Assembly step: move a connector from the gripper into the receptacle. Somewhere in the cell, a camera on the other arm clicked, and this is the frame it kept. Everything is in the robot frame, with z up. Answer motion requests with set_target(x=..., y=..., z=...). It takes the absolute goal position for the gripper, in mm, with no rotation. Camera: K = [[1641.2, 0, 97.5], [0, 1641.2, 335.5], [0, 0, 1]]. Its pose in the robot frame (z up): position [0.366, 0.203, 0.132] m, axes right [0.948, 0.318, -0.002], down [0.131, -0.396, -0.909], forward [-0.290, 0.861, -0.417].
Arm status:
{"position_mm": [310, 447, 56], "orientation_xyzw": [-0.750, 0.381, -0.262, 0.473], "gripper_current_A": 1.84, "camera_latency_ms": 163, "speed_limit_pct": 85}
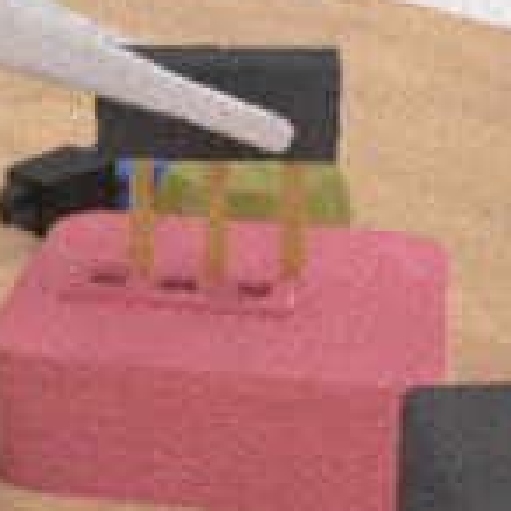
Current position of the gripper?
[310, 447, 56]
